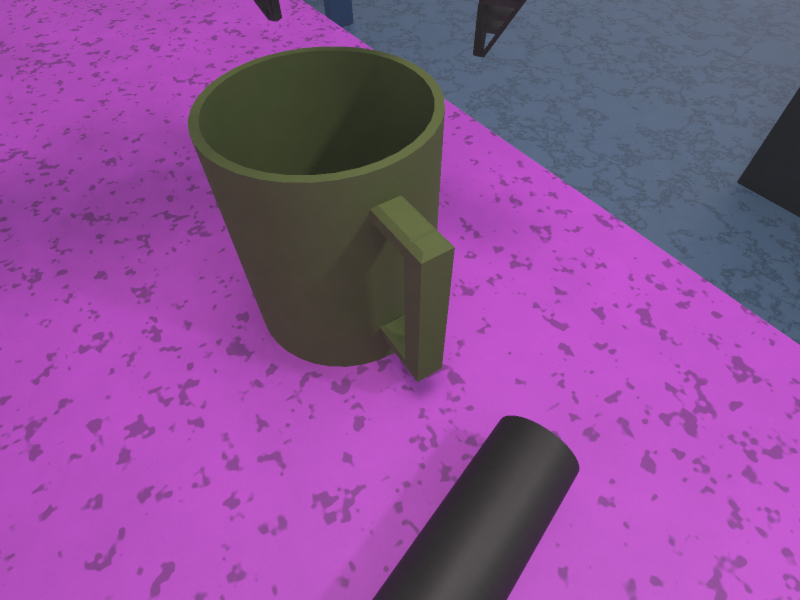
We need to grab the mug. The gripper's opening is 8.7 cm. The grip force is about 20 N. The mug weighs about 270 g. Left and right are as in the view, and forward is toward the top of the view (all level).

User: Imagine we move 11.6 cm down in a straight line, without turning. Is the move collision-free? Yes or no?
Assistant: No
